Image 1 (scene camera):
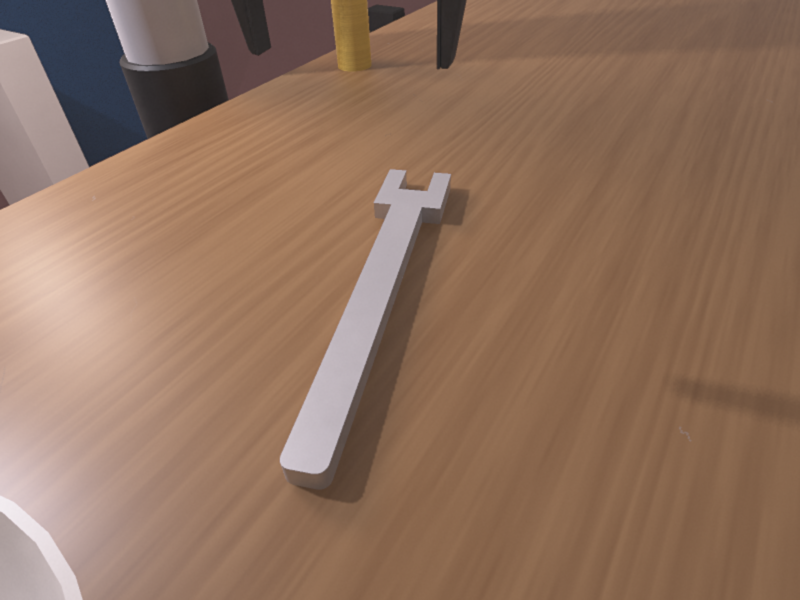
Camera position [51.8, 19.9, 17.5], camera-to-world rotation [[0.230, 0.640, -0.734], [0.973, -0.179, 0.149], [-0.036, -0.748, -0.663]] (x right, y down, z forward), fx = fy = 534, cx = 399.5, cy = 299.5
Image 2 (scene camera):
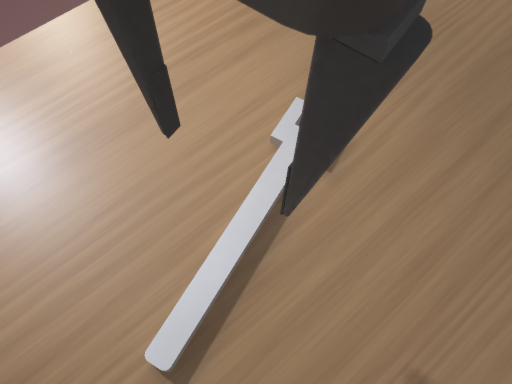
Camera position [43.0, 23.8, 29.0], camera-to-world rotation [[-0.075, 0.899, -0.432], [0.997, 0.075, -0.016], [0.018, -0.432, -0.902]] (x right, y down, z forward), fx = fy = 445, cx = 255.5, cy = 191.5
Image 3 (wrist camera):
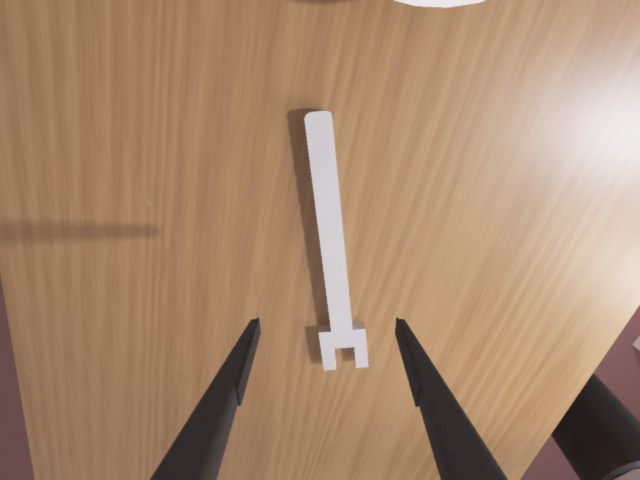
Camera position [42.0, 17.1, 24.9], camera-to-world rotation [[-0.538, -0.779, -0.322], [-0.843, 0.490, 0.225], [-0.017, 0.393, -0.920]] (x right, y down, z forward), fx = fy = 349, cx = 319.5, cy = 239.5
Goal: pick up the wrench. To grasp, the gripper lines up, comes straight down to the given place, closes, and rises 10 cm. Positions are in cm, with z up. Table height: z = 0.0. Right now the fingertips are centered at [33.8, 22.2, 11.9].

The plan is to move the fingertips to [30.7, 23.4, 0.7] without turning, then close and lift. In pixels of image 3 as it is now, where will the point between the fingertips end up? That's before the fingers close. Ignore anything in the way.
[335, 270]

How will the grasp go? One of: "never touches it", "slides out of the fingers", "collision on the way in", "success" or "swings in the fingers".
success
